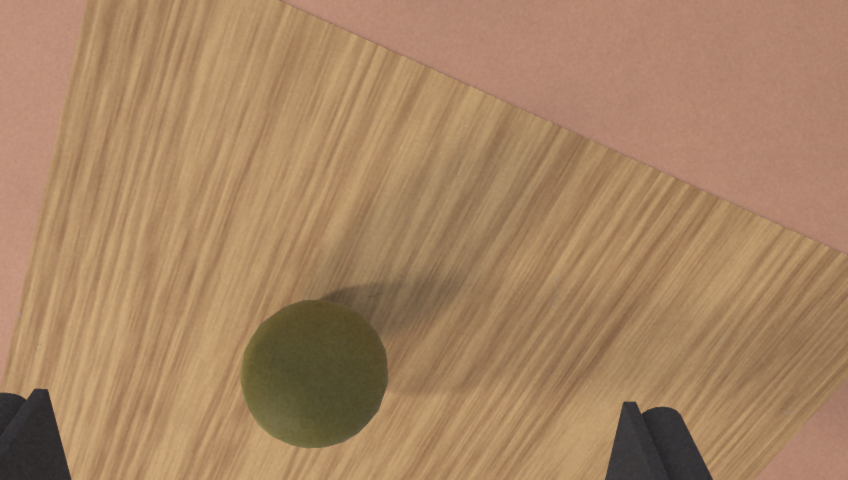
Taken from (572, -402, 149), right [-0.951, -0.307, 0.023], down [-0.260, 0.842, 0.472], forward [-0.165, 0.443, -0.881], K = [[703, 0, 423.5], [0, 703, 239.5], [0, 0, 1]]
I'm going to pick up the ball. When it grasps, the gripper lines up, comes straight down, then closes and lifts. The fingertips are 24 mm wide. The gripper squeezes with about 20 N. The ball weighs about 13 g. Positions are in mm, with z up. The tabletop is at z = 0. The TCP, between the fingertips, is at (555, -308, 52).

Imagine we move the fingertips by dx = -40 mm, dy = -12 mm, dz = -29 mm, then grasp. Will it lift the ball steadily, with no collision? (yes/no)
no

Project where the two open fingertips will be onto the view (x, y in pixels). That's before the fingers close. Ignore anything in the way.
(310, 344) and (759, 356)

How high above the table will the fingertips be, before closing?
23 mm
